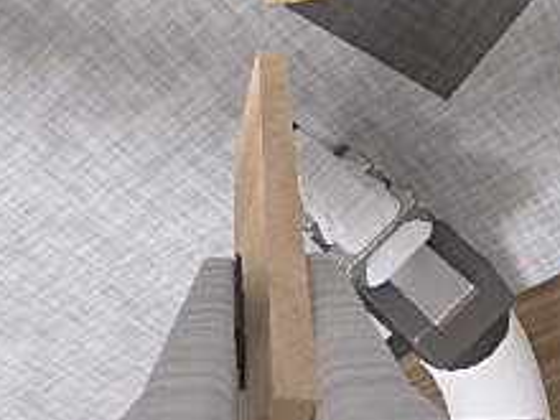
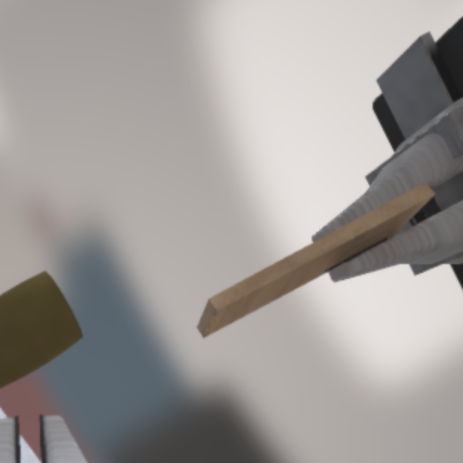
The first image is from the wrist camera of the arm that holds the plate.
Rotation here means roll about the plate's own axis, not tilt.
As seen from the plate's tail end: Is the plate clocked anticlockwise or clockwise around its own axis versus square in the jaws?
clockwise

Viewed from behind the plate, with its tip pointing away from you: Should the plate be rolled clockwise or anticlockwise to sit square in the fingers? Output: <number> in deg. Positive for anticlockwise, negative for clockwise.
+15

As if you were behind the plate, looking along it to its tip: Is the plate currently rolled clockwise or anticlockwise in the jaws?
clockwise
